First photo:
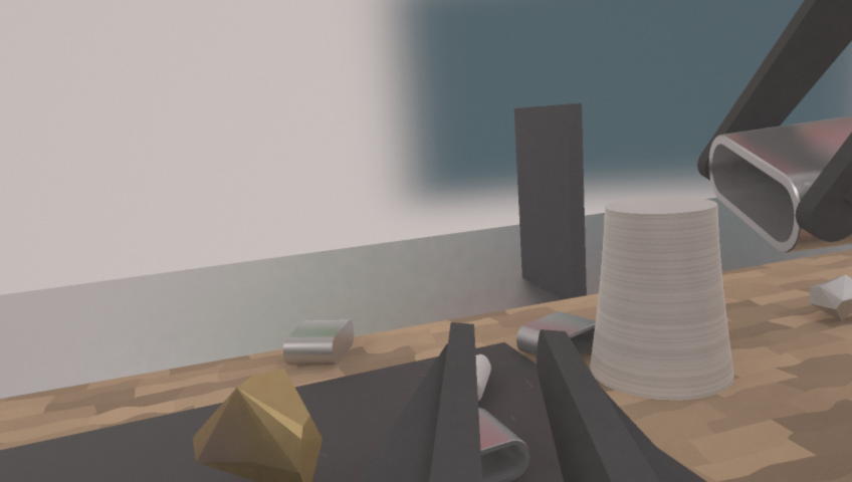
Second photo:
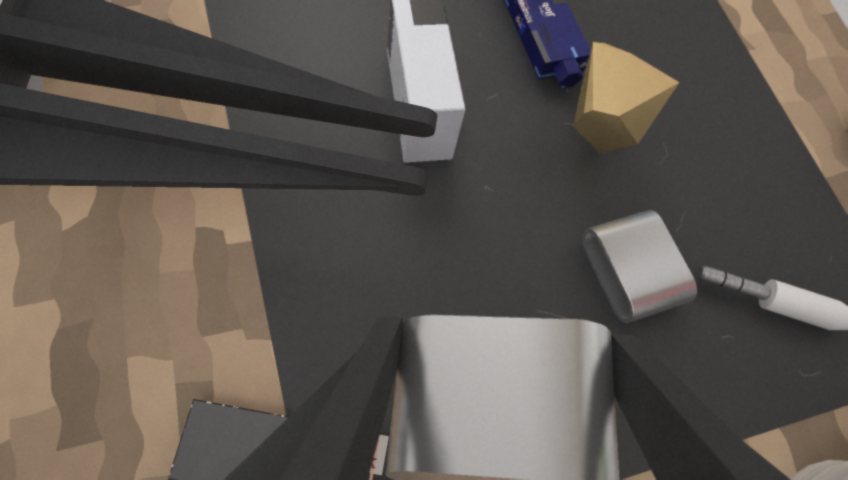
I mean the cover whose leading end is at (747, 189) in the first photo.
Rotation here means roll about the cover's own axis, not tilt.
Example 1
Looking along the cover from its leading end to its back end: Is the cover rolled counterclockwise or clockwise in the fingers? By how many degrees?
7.2° clockwise
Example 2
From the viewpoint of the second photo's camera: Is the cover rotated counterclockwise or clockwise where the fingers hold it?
counterclockwise
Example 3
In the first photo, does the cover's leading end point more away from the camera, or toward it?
toward
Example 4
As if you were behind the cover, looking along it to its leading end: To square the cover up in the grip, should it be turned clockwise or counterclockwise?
clockwise
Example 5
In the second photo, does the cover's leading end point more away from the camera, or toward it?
away
